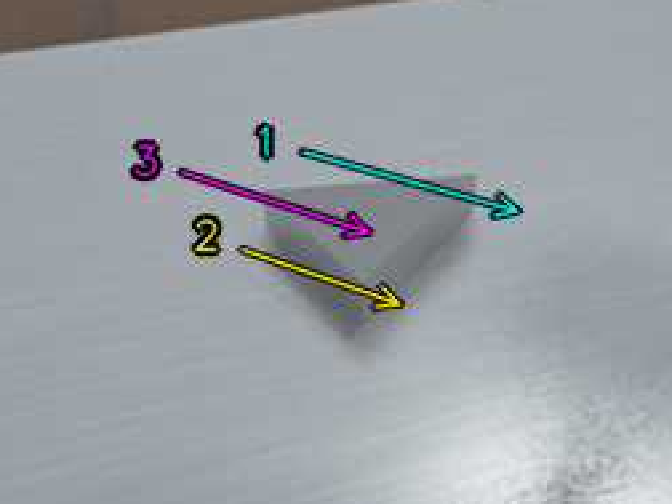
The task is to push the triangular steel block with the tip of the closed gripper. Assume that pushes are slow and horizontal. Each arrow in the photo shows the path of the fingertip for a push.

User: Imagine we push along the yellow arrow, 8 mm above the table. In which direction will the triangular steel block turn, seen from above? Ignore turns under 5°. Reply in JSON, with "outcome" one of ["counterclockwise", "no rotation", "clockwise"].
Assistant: {"outcome": "counterclockwise"}
